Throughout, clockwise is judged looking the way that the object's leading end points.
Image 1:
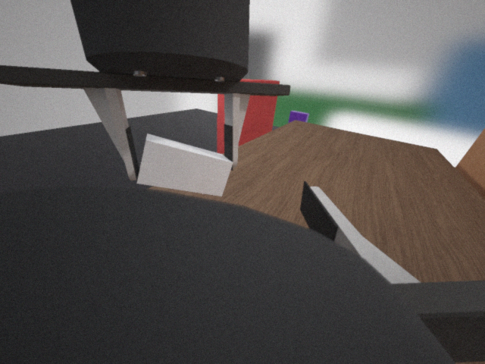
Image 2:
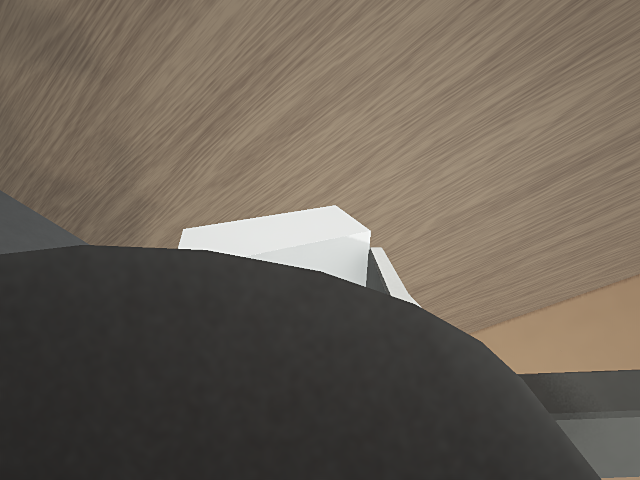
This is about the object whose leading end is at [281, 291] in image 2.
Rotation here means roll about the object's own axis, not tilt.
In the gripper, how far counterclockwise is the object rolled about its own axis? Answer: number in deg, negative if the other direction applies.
19.9
